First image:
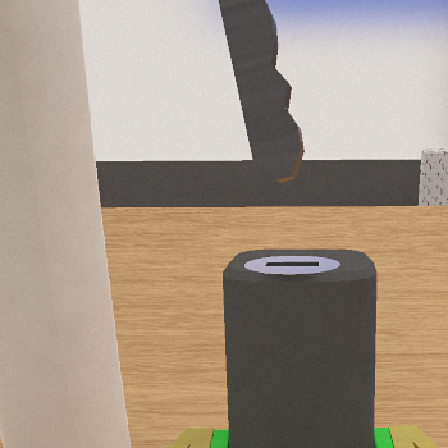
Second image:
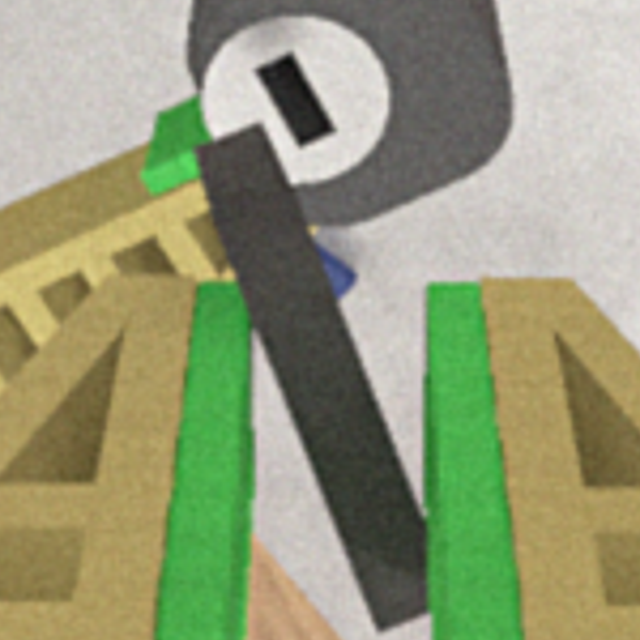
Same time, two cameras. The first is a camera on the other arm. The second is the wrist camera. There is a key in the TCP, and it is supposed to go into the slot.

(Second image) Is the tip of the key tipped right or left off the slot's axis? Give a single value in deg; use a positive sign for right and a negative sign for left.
-6
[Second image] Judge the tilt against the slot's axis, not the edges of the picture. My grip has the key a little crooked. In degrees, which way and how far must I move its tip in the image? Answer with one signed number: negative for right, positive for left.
-6°
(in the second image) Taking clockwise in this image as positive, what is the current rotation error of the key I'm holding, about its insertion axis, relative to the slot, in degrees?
+7°
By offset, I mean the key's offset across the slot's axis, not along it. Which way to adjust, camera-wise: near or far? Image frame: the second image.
Near.
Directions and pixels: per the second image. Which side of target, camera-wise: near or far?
Far.
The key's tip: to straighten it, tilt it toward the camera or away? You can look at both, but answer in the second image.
Toward, by 17°.
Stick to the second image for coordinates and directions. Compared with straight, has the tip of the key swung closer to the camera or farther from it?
farther
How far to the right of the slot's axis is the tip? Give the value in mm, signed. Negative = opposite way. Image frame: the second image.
-3
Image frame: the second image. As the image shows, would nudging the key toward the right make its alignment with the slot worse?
No
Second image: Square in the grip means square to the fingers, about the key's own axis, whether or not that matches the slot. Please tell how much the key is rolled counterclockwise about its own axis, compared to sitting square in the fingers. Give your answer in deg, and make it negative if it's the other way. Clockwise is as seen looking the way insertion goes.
21
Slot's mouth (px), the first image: (292, 264)
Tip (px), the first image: (285, 179)
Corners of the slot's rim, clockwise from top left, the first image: (266, 262), (318, 262), (318, 266), (265, 266)
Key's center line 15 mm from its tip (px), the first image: (259, 58)
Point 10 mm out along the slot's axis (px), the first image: (291, 186)
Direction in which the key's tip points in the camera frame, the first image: [0.21, 0.98, 0.01]
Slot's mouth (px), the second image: (295, 100)
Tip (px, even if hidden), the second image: (251, 190)
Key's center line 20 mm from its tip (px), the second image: (281, 268)
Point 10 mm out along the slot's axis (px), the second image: (294, 172)
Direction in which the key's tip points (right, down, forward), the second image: [-0.09, -0.09, 0.99]
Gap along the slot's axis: 11 mm
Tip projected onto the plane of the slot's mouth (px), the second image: (256, 110)
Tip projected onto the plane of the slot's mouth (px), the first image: (286, 268)
